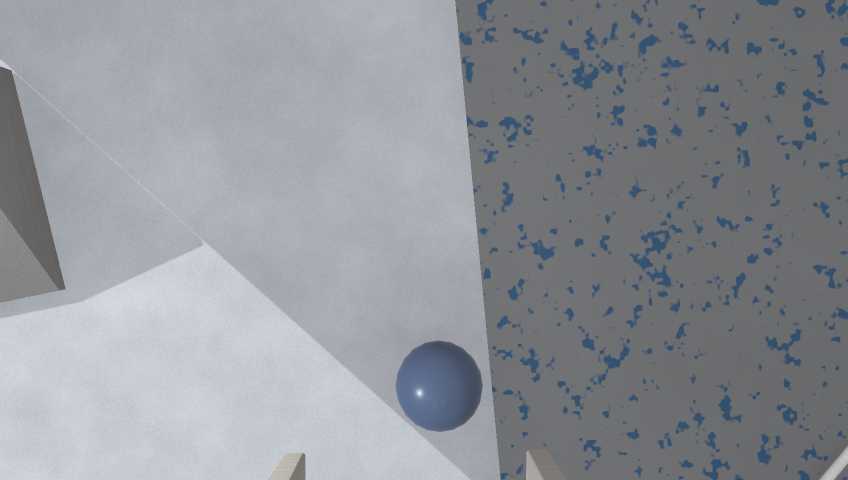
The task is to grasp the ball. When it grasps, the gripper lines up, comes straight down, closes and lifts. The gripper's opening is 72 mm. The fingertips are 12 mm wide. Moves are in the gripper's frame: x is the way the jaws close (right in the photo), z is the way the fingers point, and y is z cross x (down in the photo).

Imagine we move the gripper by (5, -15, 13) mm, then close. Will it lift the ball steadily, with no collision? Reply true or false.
true

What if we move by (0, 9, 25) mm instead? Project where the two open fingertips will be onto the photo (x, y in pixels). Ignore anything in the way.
(321, 455) and (510, 453)

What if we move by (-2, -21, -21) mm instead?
(279, 436) and (539, 433)

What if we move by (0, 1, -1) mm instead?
(304, 473) and (527, 471)

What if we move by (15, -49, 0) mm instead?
(349, 318) and (572, 317)
